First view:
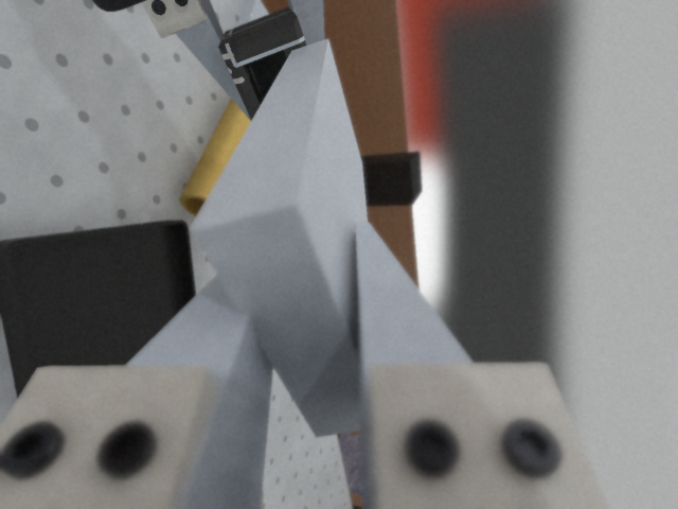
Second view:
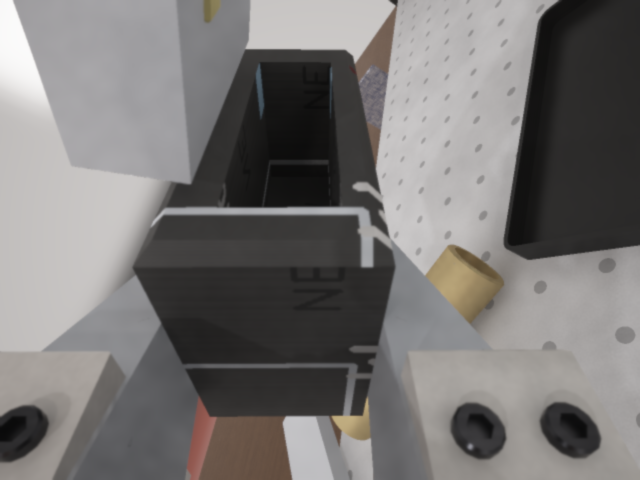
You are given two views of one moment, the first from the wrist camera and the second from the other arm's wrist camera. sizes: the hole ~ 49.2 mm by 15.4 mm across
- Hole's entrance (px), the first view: (288, 122)
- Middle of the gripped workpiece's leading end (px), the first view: (329, 110)
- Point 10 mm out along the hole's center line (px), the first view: (290, 130)
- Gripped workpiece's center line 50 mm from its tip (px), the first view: (325, 165)
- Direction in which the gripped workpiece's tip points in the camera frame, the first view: [0.01, -0.59, 0.81]
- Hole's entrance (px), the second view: (289, 114)
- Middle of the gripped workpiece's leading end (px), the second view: (185, 86)
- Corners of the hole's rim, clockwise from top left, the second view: (259, 62), (330, 62), (342, 207), (216, 207)
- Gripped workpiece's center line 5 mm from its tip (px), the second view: (182, 54)
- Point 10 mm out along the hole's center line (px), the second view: (286, 52)
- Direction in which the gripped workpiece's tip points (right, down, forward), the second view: [-0.18, 0.67, 0.72]
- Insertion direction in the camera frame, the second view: [-0.01, 0.71, 0.70]
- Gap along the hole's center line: 4.8 mm
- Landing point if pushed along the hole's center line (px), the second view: (192, 115)
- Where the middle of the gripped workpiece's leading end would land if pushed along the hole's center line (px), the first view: (328, 107)
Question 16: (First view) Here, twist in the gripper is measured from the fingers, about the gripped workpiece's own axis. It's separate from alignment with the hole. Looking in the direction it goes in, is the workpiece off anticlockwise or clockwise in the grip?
anticlockwise
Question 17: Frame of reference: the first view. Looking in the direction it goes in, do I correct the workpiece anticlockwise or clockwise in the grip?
clockwise
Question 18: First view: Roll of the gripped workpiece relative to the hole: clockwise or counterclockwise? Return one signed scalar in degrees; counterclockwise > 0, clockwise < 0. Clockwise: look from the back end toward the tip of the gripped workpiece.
-1.2
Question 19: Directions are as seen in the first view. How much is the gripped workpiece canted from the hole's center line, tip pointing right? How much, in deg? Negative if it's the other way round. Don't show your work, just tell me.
10.2
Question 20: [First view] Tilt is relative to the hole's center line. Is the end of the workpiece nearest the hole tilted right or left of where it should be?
right
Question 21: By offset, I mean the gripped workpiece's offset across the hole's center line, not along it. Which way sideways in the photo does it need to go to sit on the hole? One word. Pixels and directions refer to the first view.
left
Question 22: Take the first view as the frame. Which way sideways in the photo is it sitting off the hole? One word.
right
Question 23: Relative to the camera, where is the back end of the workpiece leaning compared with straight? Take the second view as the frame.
Toward the camera
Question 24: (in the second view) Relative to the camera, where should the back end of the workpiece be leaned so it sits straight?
Away from the camera
